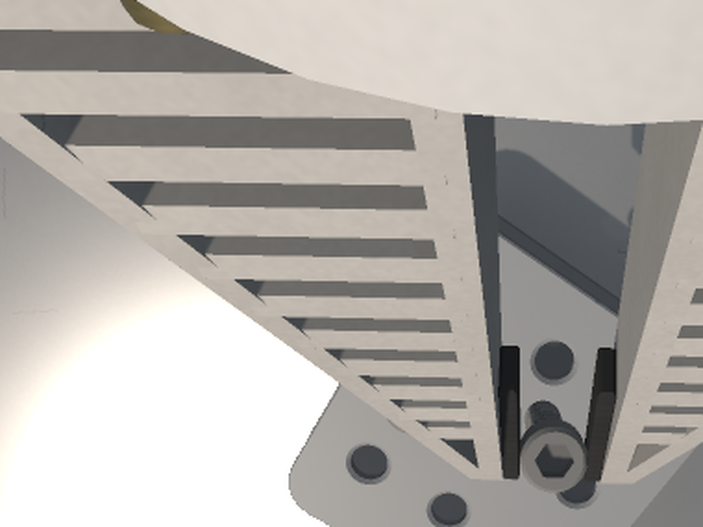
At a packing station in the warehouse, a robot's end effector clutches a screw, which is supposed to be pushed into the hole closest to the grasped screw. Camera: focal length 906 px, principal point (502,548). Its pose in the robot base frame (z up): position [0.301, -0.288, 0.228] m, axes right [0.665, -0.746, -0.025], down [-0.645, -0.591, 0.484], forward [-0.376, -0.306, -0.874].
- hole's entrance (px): (554,362)
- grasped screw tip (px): (542,417)
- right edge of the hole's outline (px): (574,360)
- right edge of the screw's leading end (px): (559,416)
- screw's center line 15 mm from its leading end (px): (548,439)
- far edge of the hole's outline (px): (555,381)
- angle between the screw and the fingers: 39°
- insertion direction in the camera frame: [0.02, -0.48, 0.87]
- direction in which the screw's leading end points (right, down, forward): [-0.02, -0.35, 0.94]
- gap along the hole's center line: 26.7 mm
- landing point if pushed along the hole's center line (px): (540,367)
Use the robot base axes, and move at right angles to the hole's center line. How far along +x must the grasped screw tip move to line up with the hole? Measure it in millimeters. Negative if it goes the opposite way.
2.5
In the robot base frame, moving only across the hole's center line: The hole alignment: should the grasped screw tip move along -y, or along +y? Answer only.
-y
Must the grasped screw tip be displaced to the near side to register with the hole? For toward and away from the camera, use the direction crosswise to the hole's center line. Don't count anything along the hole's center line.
yes
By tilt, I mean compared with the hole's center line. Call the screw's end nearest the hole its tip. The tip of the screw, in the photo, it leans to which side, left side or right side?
left
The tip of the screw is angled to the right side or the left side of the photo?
It is angled to the left side.
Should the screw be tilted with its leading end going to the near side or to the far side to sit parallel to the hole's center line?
near side
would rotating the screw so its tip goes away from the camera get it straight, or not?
no
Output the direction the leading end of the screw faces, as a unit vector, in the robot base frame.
[-0.14, -0.06, -0.99]
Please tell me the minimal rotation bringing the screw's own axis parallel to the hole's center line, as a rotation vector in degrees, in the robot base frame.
[4, -8, 0]
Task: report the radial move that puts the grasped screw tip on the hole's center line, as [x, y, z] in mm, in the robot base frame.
[2.5, -1.3, 0.0]
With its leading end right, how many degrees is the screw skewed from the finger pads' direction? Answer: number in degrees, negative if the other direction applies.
-4
